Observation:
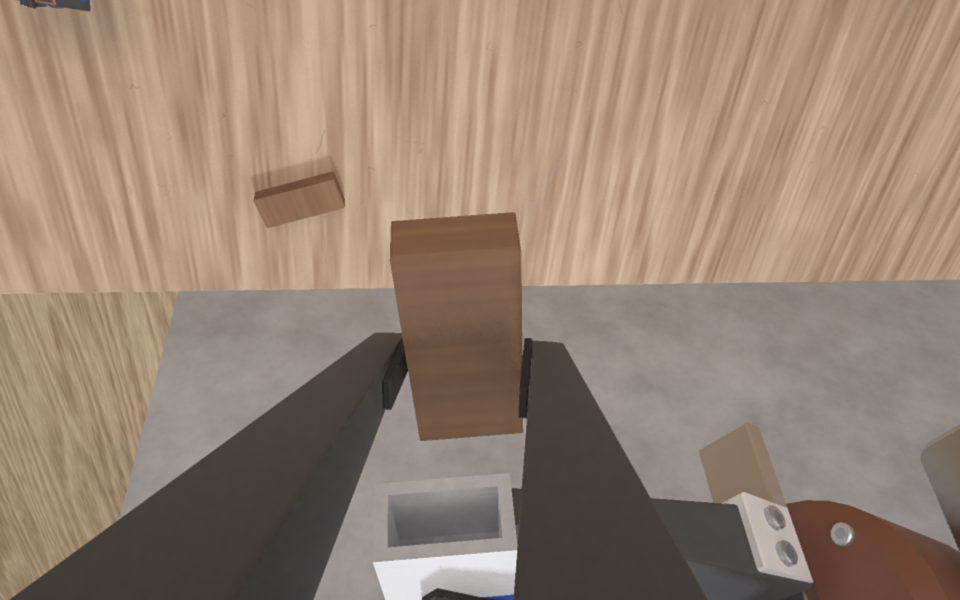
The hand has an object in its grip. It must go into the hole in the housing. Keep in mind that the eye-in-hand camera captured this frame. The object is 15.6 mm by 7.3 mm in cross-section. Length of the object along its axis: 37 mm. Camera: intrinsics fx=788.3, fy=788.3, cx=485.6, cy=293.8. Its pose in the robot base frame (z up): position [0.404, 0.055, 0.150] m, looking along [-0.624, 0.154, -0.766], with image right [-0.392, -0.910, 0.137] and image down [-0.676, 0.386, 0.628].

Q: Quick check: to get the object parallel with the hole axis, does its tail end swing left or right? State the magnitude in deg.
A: 0 degrees
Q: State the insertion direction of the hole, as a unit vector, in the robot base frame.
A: [-0.92, 0.35, -0.16]
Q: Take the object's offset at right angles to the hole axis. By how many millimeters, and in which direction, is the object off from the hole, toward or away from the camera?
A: 14.0 mm away from the camera
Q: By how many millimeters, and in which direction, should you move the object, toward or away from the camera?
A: 14.0 mm toward the camera
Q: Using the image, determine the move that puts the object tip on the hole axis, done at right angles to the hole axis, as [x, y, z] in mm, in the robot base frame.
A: [-0.1, 6.2, 13.7]
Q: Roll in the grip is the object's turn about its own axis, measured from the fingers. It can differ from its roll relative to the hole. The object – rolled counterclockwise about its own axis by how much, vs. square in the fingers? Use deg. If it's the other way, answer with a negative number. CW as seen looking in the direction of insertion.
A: 9
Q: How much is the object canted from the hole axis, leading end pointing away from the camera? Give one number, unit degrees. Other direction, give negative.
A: -5
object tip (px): (470, 418)
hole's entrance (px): (443, 516)
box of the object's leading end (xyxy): [419, 396, 523, 442]
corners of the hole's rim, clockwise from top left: (387, 495), (497, 486), (502, 537), (387, 547)
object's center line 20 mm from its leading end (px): (462, 330)
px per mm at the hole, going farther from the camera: 6.5
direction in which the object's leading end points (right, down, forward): [0.04, 0.71, 0.70]
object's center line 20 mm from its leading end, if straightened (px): (464, 339)
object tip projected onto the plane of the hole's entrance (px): (471, 428)
